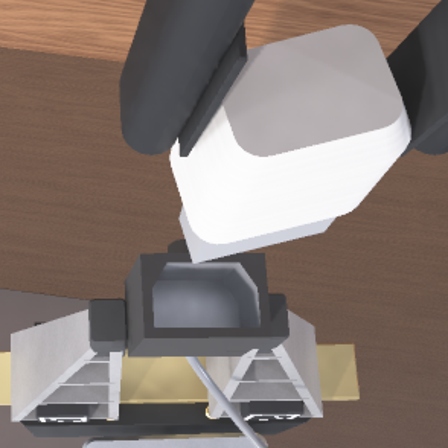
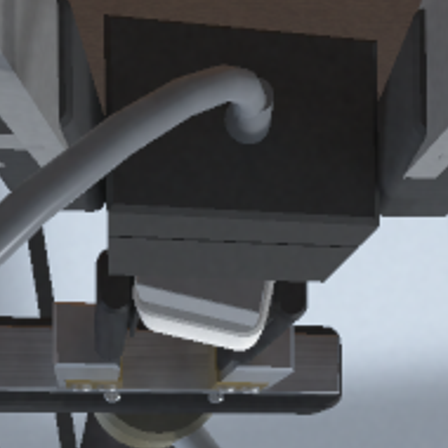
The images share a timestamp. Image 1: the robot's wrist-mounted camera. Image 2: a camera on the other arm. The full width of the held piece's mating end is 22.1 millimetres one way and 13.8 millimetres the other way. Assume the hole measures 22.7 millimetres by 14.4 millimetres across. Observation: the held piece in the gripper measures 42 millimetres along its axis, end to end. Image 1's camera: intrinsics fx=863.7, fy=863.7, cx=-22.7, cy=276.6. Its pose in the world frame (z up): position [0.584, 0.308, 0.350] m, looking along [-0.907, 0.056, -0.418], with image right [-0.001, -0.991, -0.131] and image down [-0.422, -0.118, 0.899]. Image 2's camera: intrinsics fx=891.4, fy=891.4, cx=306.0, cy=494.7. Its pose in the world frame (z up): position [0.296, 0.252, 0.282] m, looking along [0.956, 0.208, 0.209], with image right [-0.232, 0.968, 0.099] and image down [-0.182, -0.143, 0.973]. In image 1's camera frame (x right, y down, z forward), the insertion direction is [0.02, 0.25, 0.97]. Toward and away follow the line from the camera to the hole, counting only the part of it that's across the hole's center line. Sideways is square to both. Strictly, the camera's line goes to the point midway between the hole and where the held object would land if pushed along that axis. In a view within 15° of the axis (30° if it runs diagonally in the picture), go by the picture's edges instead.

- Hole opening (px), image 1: (205, 294)
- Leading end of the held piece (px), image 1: (245, 210)
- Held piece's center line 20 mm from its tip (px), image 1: (270, 162)
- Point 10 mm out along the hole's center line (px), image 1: (216, 283)
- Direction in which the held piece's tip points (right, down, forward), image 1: [0.12, 0.28, 0.95]
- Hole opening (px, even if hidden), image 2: (217, 203)
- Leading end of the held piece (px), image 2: (206, 260)
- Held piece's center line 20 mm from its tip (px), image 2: (205, 283)
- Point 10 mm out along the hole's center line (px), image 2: (209, 226)
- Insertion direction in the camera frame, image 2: [0.21, 0.00, -0.98]
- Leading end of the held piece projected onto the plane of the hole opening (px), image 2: (241, 172)
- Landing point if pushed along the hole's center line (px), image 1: (189, 276)
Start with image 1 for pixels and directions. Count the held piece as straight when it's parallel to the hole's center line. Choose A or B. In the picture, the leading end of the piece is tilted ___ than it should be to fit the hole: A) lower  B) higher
A
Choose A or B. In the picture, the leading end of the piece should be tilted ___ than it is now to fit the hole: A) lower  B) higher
B
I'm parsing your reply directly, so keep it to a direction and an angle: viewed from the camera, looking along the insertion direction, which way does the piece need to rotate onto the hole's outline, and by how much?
clockwise 12.6°
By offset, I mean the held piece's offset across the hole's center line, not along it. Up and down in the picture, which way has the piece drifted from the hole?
Up
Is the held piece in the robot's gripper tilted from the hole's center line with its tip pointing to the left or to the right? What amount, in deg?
5.3° right
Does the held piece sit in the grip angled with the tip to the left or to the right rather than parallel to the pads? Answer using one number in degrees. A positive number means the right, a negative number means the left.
6.6
